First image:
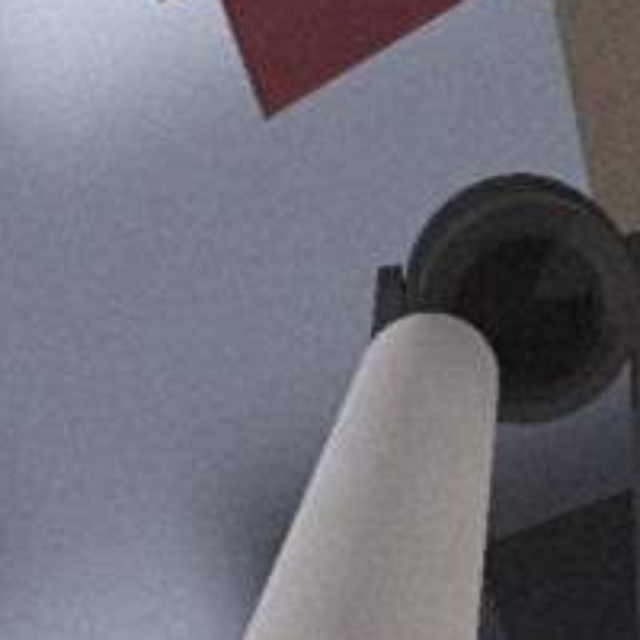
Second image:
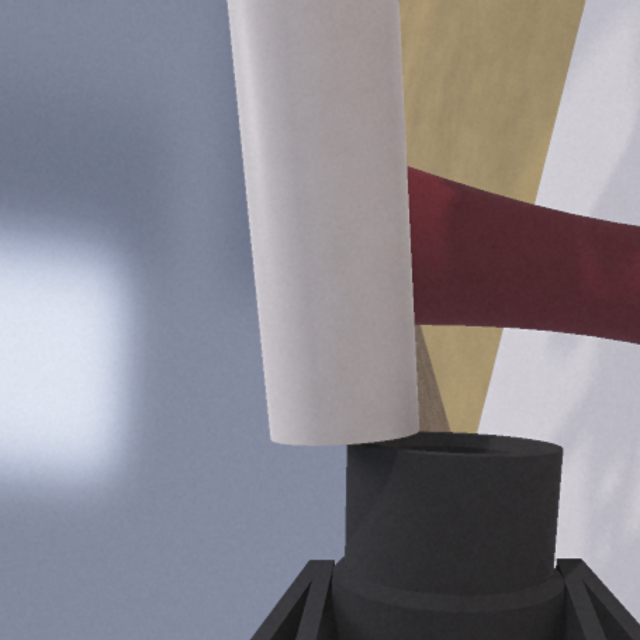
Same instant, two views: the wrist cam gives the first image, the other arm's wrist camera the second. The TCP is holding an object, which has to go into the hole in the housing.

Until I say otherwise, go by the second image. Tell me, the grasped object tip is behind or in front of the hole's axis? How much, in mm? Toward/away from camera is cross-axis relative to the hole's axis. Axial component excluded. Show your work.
Leading end at (345, 433), hole at (454, 442)
Gap along the axis ≈ 1.2 mm
Pushed straight in, it lands at (345, 443)
Its miss has a component of 5.4 px toward the viewer
Scale that way ≈ 0.93 px/mm
Offset = 5.4 / 0.93 = 5.8 mm
Final answer: In front, 5.8 mm

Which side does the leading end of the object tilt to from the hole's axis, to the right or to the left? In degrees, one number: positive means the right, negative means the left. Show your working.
Leading end at (345, 433)
30 mm back along its center line: (324, 148)
If it were straight, that would be at (350, 151)
The difference has a component of 24.7 px to the left
At about 9.5 px/mm, that's 24.7 / 9.5 = 2.6 mm
Its rear end leans asin(2.6 / 30) = 5° that way, so its leading end points to the right
Final answer: 5

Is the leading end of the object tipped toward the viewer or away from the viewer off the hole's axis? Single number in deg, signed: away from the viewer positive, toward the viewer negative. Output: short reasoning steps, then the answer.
If it were straight, the object would be seen about 84° from end-on
It's seen about 82° from end-on
Its rear end leans 84 - 82 = 2° toward the viewer, so its leading end points away from the viewer
Final answer: 2
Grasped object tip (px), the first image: (428, 382)
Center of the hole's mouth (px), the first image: (529, 316)
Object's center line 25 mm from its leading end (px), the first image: (414, 436)
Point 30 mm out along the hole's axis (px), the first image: (552, 359)
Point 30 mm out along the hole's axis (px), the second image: (467, 182)
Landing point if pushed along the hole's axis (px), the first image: (428, 380)
